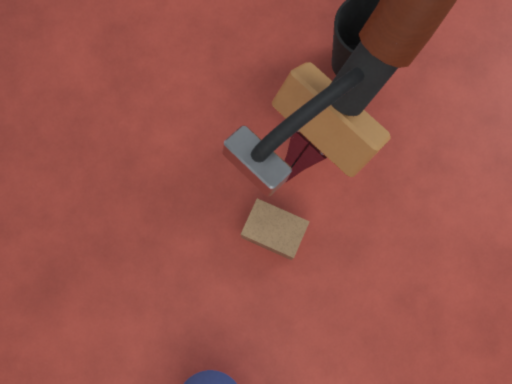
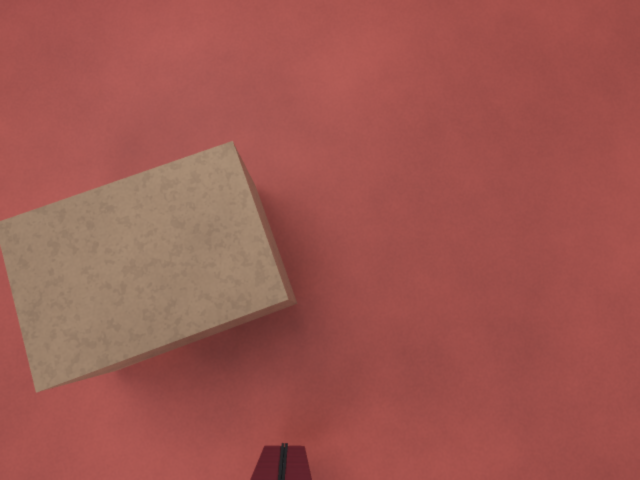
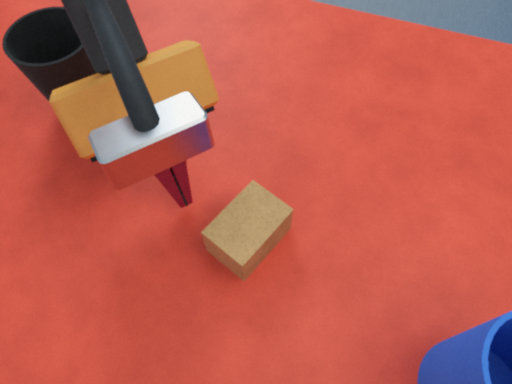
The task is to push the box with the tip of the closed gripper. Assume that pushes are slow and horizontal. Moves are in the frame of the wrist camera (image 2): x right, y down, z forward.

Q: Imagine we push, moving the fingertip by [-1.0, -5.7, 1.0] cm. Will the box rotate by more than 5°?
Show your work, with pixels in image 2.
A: The push goes from [285, 460] to [255, 255].
In image 2, it goes mostly up.
The center of mass is at [167, 268]. Projected to the push's height, it's at [176, 271].
The push's line passes right of the center of mass.
Pushing up, right of the center of mass, turns it counterclockwise.
Answer: Yes

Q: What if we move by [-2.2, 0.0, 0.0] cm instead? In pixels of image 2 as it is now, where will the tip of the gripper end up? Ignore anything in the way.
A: [208, 460]

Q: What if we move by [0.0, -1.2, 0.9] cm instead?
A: [288, 406]
